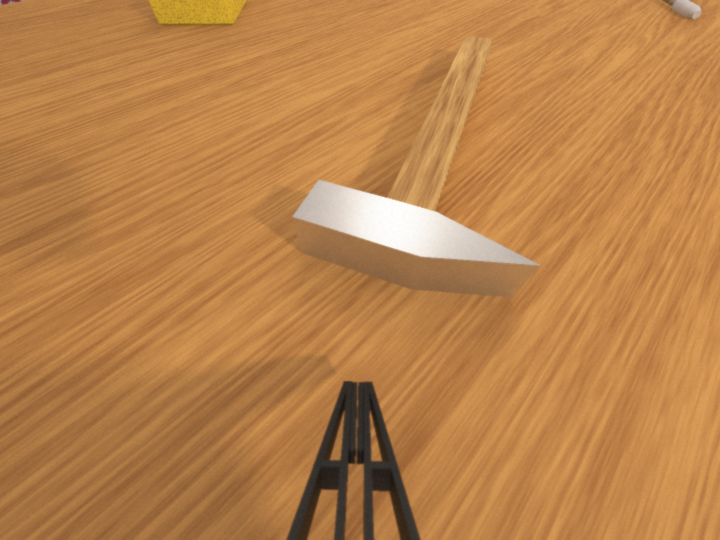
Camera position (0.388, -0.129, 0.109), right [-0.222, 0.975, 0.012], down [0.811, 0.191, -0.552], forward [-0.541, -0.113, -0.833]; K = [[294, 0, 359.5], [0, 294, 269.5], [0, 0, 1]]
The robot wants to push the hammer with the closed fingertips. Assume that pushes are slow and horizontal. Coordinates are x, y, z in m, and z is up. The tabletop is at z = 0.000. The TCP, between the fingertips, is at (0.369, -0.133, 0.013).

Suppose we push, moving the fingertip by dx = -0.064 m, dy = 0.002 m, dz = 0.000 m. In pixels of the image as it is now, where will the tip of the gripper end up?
(395, 235)

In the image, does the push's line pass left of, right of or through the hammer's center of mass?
Through it

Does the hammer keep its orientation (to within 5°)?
Yes

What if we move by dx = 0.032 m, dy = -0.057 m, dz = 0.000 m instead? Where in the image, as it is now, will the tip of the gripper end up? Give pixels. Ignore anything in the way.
(129, 457)

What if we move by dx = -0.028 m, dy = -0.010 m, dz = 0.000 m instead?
(347, 302)
